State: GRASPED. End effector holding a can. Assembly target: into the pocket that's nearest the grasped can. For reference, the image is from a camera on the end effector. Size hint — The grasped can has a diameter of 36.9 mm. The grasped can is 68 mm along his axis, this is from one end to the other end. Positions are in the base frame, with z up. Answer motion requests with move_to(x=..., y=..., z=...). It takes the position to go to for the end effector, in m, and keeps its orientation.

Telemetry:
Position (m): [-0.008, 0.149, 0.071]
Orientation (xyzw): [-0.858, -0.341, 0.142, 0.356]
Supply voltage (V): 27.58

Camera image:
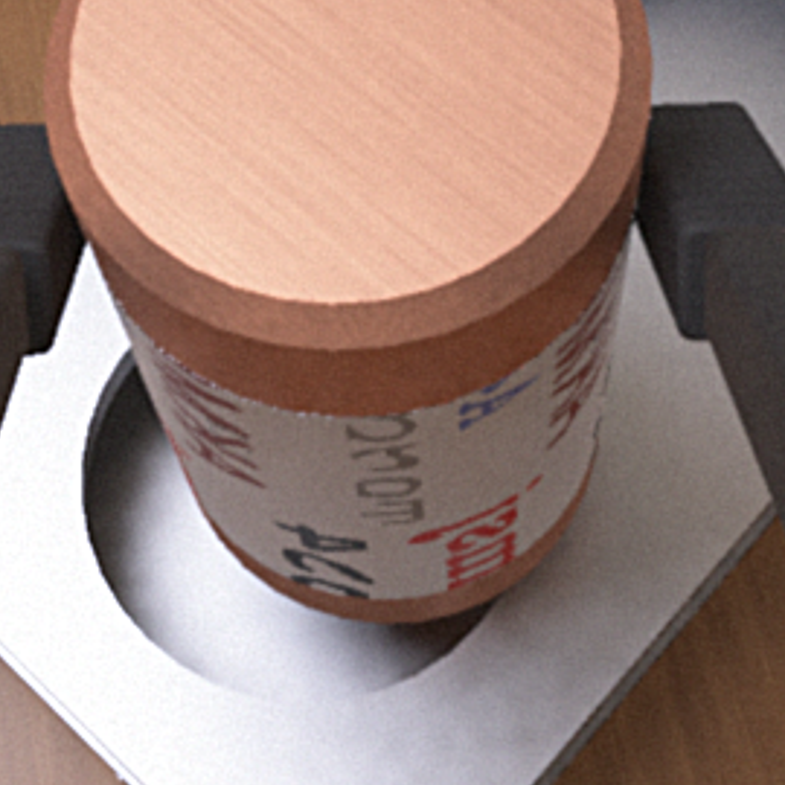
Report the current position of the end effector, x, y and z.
[-0.008, 0.149, 0.071]
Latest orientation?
[-0.858, -0.341, 0.142, 0.356]
